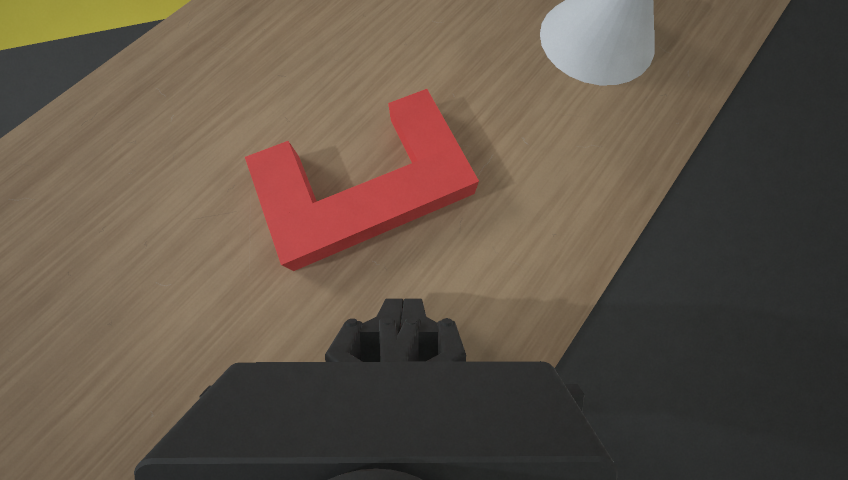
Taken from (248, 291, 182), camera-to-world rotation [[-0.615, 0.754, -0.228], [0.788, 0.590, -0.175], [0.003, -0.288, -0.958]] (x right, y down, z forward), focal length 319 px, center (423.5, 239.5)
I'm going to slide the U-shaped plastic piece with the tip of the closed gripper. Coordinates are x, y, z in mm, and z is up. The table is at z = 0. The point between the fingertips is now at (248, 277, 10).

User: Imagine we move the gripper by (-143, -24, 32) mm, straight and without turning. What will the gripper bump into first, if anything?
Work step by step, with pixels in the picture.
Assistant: Path of the gripper's tip: (403, 319) to (531, 75)
Height above the table: 10 mm to 42 mm
Nothing is in the way.
Answer: Nothing

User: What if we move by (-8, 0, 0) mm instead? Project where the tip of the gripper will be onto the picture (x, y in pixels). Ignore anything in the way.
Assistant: (412, 307)

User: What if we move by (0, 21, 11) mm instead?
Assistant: (436, 345)
